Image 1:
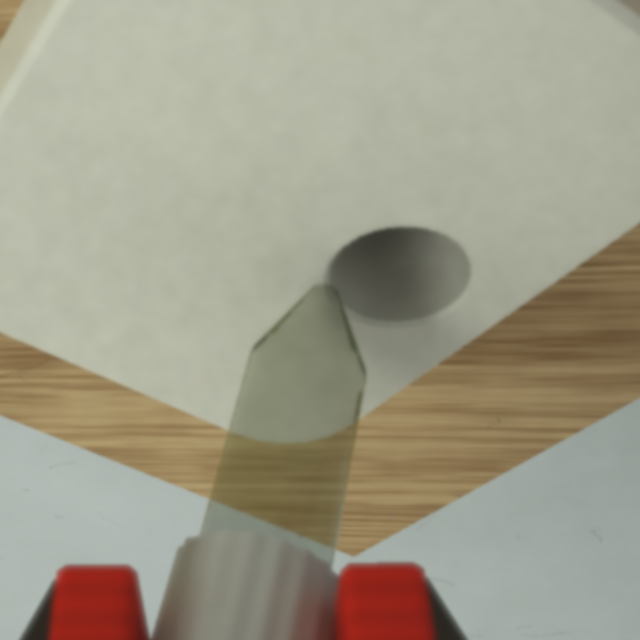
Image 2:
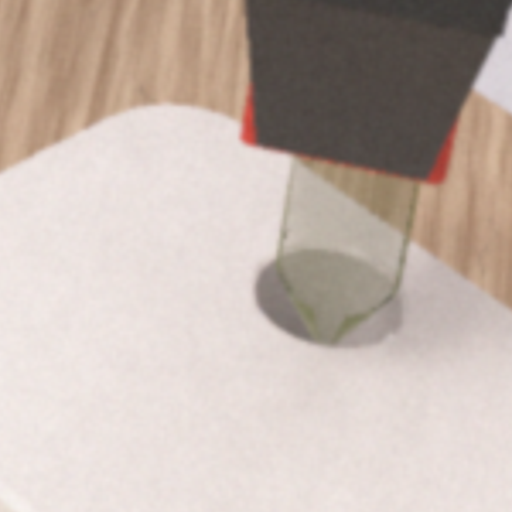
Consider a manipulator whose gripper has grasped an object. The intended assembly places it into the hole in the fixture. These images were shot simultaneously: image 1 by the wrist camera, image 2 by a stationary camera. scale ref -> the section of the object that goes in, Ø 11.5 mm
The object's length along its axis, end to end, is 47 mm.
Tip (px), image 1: [324, 293]
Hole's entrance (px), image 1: [399, 280]
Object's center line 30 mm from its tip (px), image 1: [266, 544]
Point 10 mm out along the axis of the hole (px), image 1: [404, 354]
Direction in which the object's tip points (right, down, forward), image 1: [0.27, -0.74, 0.62]
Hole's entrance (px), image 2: [329, 294]
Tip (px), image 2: [326, 334]
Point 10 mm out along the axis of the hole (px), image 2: [344, 218]
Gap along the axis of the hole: 1.6 mm
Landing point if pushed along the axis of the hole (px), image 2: [324, 346]
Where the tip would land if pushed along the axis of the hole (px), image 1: [324, 282]
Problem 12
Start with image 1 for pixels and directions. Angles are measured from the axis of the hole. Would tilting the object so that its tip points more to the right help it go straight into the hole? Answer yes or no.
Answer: no
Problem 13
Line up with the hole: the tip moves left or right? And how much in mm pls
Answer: Right, 7.7 mm
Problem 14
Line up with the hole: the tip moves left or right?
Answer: Right
